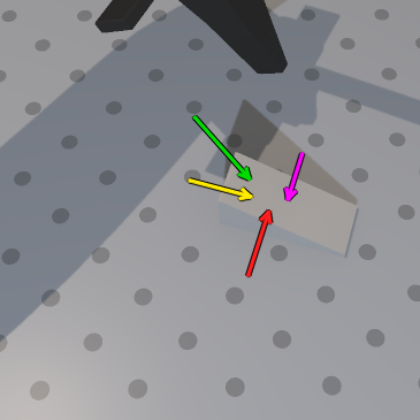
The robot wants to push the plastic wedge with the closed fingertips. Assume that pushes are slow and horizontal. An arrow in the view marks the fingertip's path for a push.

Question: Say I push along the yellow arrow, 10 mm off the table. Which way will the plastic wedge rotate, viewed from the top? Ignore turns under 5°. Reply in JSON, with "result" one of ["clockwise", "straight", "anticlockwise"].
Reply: {"result": "straight"}

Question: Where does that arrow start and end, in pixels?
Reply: From [189, 180] to [250, 196]
